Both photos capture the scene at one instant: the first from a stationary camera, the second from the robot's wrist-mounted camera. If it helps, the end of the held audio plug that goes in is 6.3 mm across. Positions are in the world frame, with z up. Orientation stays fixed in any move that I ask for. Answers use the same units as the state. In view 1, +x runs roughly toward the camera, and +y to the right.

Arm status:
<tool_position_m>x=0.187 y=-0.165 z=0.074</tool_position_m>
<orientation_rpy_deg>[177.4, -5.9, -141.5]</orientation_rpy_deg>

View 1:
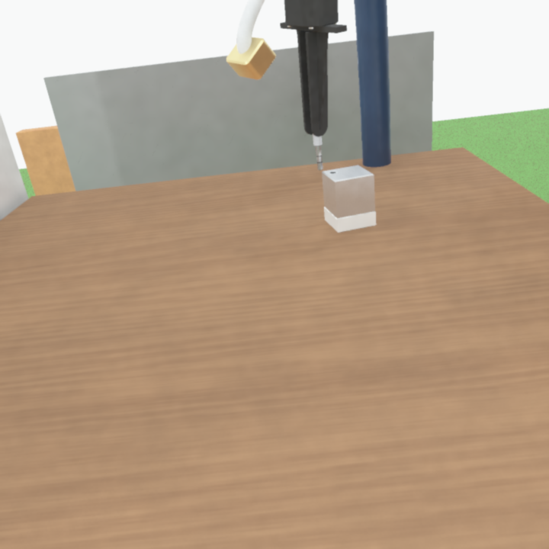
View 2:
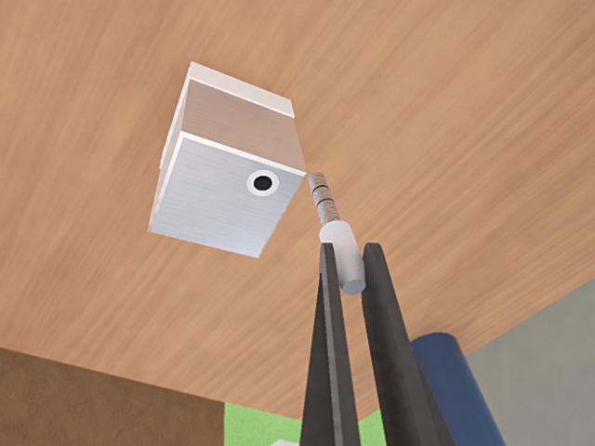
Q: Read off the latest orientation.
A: [177.4, -5.9, -141.5]

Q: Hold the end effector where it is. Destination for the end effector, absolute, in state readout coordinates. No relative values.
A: x=0.187 y=-0.165 z=0.074
